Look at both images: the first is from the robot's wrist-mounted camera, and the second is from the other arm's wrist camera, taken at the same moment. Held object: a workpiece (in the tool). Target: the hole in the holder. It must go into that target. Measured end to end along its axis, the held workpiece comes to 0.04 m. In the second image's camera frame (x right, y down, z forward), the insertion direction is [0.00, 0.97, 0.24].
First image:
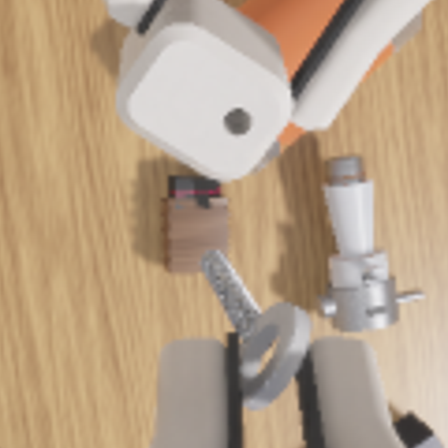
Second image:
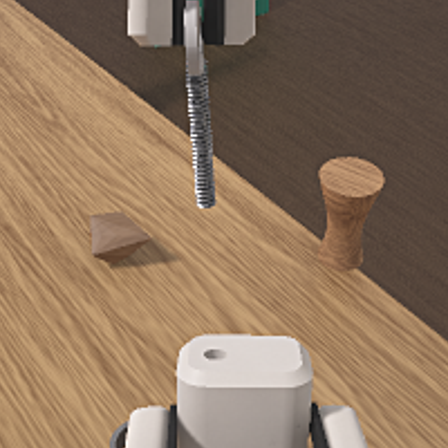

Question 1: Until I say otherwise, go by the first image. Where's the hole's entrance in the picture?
(237, 122)
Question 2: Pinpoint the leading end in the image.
(213, 261)
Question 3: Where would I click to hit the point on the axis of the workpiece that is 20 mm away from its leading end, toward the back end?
(243, 313)
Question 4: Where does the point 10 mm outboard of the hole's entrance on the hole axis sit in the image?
(240, 146)
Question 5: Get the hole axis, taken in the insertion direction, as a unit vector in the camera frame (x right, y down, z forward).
[-0.03, -0.27, 0.96]
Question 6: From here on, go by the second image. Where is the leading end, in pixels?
(206, 204)
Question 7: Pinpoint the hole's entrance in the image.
(215, 354)
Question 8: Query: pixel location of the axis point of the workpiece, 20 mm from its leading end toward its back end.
(199, 108)
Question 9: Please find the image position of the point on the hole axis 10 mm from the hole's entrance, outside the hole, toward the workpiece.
(216, 306)
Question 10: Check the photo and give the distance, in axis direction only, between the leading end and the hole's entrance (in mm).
26.9
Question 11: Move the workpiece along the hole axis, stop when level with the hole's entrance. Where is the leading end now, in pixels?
(205, 330)
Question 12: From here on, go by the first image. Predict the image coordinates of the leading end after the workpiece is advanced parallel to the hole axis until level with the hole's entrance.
(209, 183)
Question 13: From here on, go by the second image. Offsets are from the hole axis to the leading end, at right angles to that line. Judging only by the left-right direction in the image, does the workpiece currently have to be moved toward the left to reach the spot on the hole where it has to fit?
No
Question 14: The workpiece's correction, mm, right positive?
2.0 mm
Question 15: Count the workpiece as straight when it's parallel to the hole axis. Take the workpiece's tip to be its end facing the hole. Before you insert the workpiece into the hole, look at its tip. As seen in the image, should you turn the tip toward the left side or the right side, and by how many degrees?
The left side, 4 degrees
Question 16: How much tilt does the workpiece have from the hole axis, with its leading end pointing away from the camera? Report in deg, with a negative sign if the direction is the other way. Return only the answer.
12
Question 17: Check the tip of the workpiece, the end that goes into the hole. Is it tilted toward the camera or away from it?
Away from it
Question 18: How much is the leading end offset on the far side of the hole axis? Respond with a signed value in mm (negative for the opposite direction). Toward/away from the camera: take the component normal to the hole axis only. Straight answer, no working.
11.5
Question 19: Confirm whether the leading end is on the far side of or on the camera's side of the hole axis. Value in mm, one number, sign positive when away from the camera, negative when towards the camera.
11.5
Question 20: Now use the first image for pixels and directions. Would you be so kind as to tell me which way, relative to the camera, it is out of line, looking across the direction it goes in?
Away from the camera
